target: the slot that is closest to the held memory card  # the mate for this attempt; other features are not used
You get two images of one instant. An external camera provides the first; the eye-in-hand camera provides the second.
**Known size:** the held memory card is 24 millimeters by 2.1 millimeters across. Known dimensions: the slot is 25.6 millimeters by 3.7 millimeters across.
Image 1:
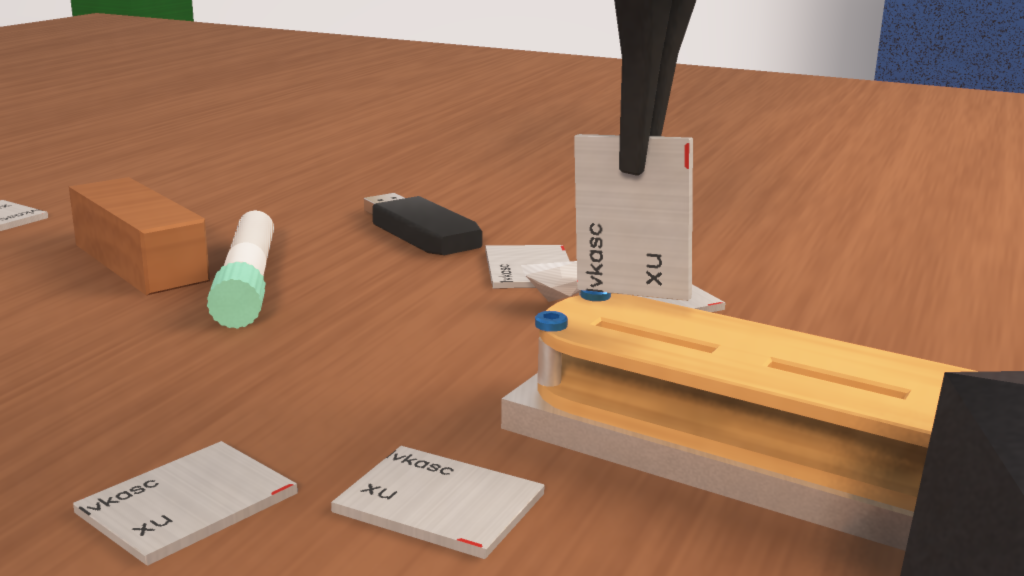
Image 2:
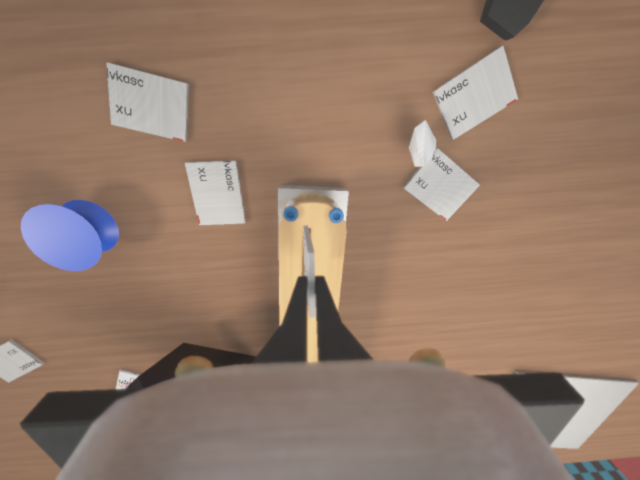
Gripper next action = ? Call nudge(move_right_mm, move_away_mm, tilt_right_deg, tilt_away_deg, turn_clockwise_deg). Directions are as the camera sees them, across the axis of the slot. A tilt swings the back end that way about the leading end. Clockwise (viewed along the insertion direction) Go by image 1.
nudge(4.7, -1.9, 4, -5, 3)

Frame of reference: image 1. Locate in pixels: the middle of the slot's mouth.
(653, 334)

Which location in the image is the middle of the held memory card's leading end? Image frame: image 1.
(633, 294)

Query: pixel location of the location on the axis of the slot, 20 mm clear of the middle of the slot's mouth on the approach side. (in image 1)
(660, 240)

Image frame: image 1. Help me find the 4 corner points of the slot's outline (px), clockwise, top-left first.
(593, 323), (601, 318), (716, 345), (709, 351)

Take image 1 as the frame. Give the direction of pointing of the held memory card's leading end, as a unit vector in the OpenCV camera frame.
[0.03, 0.97, 0.26]

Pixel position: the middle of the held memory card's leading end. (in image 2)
(306, 251)

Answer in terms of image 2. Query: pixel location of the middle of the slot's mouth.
(306, 253)

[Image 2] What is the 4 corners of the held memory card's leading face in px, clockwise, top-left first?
(303, 225), (307, 225), (309, 275), (304, 276)

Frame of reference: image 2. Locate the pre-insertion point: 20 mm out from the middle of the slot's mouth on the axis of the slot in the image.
(306, 276)

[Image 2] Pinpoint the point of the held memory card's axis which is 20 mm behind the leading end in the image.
(309, 270)

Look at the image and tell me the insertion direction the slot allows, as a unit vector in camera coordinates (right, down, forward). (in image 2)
[-0.04, -0.41, 0.91]

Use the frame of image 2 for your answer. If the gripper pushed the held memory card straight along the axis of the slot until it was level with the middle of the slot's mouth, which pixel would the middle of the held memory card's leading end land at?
(306, 244)

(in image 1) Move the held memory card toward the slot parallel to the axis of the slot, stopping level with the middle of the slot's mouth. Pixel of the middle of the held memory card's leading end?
(631, 329)

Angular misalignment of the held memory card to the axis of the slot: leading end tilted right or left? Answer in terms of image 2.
Left

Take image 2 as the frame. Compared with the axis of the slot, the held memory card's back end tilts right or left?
Right
